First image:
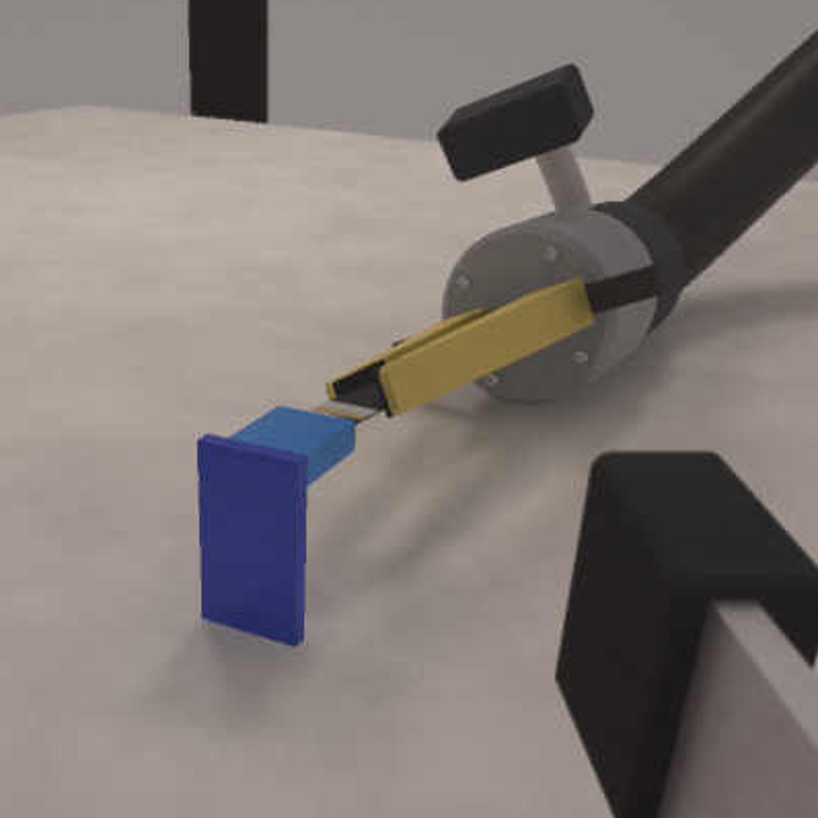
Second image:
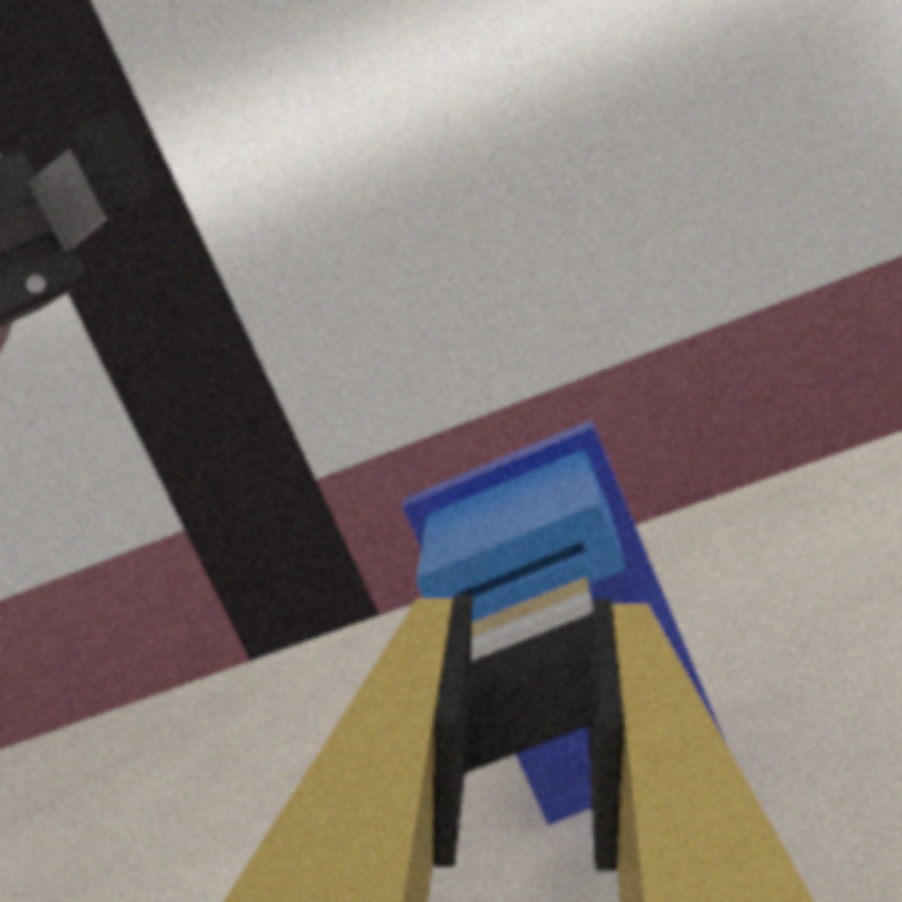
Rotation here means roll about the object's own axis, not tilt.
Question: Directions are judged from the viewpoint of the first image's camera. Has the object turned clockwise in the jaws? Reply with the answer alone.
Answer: yes

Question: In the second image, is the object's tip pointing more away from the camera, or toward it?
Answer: away

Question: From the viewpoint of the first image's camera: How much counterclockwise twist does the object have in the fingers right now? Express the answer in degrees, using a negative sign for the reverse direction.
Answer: -24

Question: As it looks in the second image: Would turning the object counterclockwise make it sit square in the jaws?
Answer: no
